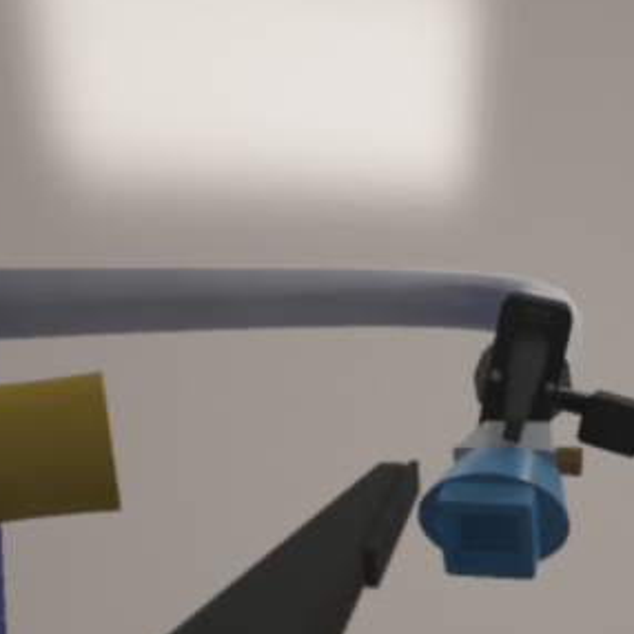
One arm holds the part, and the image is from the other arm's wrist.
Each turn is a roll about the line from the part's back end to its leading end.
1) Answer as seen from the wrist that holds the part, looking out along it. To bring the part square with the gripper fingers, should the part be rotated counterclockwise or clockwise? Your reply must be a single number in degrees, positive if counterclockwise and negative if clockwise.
13

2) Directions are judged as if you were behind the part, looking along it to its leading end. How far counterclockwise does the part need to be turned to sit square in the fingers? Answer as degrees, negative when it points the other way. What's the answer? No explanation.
13
